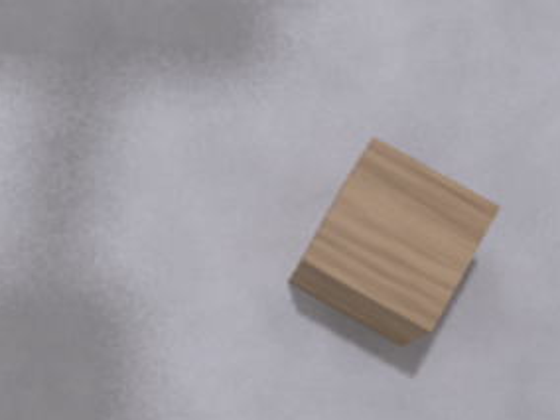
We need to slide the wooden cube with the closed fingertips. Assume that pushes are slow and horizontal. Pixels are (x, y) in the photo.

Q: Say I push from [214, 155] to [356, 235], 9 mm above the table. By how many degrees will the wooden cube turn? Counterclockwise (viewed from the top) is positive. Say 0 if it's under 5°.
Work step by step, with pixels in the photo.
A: In the photo, it goes mostly right.
The center of mass is at [388, 246]. Projected to the push's height, it's at [382, 251].
The push's line passes through the center of mass.
Pushing right, through the center of mass, slides it with almost no turn.
Answer: 0
